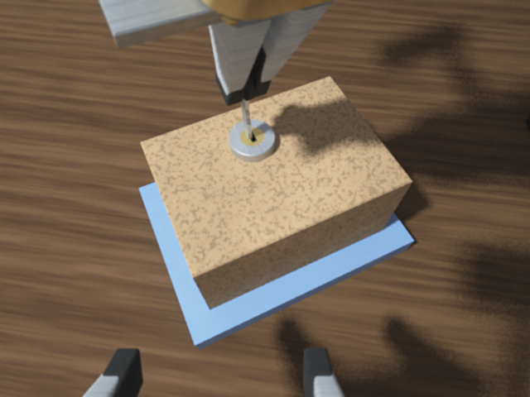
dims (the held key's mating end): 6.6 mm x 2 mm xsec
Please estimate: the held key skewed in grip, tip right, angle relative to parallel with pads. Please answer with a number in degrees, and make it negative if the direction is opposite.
+5
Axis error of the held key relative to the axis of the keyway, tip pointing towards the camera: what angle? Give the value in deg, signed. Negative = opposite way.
-1
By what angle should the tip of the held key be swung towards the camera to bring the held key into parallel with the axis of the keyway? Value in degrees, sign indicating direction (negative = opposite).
+1
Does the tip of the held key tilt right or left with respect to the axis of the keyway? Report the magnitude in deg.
Right, 2°
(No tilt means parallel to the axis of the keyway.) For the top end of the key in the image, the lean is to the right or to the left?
left
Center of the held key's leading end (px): (249, 137)
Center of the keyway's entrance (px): (252, 136)
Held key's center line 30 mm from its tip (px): (244, 95)
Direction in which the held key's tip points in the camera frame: [0.05, 0.48, 0.88]
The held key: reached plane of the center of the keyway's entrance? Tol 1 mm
Yes
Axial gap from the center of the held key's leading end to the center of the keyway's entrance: 0 mm
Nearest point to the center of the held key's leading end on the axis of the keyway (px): (252, 136)
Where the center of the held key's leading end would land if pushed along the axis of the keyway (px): (249, 137)
